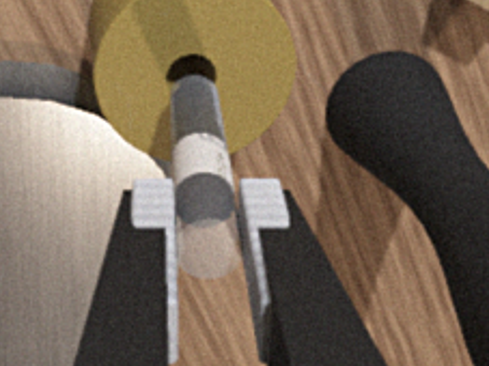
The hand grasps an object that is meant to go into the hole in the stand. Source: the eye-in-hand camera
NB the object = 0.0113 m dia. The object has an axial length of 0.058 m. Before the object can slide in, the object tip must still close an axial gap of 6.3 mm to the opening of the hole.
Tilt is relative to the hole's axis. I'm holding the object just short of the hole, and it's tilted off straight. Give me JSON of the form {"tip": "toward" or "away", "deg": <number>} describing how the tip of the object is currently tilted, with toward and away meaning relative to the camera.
{"tip": "away", "deg": 4.7}
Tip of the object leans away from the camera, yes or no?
Yes
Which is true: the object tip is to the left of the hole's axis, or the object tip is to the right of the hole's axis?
Left
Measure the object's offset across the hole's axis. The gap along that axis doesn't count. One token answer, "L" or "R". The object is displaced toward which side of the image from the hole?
L
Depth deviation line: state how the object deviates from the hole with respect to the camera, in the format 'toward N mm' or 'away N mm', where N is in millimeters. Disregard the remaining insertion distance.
away 1.4 mm
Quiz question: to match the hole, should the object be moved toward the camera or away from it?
Toward it
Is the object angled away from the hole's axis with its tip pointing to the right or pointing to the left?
Right
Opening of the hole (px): (191, 77)
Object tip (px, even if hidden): (193, 96)
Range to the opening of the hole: 19.6 cm
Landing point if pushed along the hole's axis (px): (189, 83)
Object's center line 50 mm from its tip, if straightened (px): (239, 233)
